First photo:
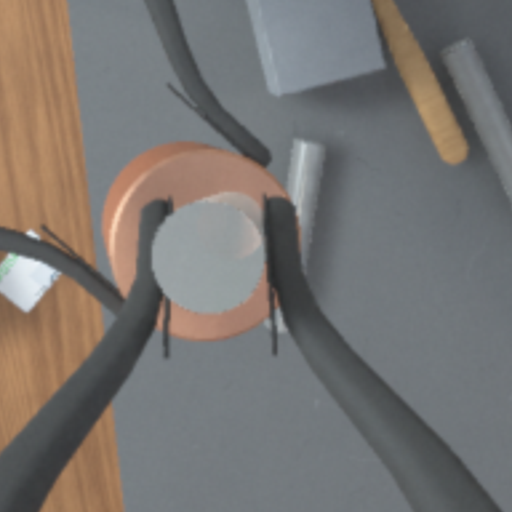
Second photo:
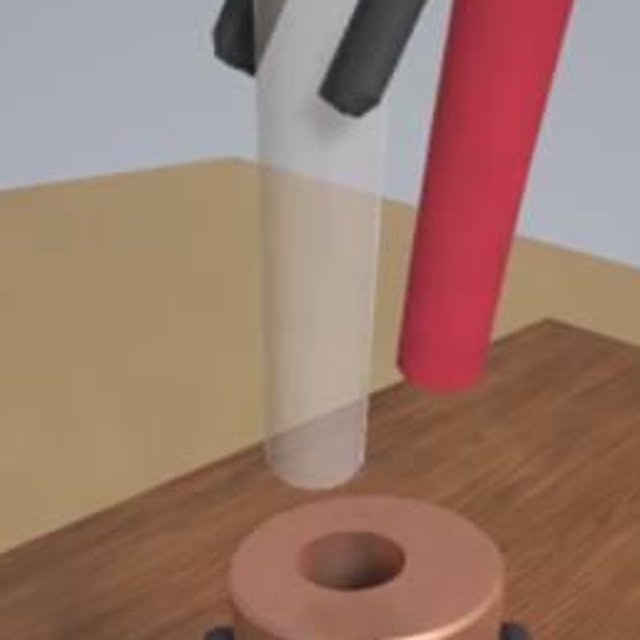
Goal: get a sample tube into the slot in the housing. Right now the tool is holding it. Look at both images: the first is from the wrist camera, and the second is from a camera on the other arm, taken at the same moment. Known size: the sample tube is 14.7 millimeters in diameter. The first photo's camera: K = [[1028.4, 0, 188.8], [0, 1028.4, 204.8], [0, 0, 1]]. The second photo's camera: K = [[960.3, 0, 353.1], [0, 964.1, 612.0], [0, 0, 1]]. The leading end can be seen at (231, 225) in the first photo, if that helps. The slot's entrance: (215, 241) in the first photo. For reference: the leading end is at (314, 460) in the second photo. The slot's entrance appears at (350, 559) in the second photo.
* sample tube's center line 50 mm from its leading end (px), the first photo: (221, 239)
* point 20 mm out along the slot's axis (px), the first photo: (229, 253)
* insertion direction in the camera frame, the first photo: [-0.12, -0.10, 0.99]
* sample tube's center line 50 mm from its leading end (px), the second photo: (322, 109)
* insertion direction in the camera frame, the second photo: [0.02, 0.81, 0.59]
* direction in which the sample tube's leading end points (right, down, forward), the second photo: [-0.05, 0.68, 0.74]
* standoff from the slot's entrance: 20 mm
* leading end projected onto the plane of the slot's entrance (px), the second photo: (320, 572)
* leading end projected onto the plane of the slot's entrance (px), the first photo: (217, 215)

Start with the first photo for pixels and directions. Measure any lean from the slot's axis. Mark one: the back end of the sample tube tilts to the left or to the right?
left

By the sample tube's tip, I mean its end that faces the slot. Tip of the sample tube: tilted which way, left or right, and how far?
11.2° to the right

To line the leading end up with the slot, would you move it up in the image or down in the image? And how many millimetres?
down, 6 mm

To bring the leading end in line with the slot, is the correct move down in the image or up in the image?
down

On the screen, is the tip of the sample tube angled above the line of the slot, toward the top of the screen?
No

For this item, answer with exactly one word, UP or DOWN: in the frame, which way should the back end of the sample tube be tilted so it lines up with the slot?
DOWN

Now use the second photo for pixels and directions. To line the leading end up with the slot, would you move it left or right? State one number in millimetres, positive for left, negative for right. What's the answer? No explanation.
-5

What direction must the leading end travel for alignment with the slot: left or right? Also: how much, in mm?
right, 5 mm

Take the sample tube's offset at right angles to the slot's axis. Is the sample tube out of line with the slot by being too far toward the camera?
Yes
